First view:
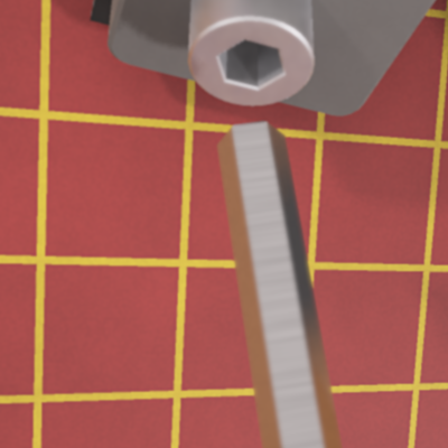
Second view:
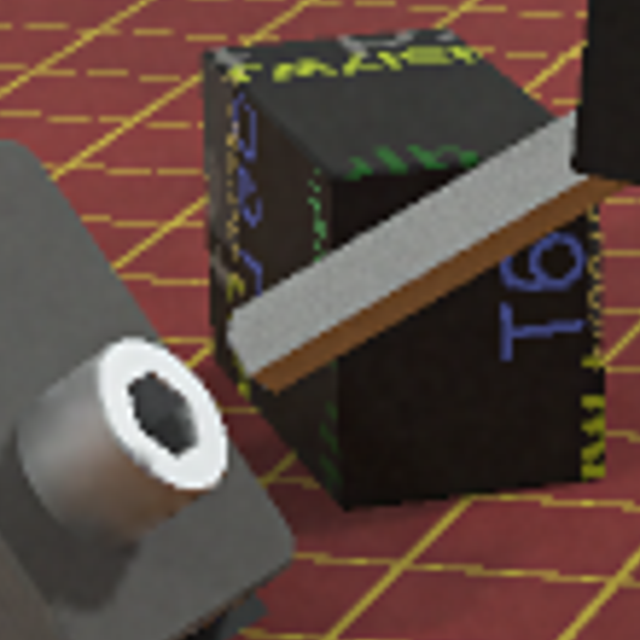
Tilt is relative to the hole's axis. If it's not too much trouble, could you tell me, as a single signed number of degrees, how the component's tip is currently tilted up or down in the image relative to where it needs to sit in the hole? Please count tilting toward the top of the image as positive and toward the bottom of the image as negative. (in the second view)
+5°

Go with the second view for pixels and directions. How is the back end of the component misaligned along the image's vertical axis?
Tilted down

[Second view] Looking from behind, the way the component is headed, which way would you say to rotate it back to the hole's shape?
Clockwise.

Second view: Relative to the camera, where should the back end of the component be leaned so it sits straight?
Toward the camera

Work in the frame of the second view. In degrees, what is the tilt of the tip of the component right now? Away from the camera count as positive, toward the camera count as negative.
-10°

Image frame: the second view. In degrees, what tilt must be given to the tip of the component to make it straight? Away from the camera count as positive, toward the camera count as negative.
+10°
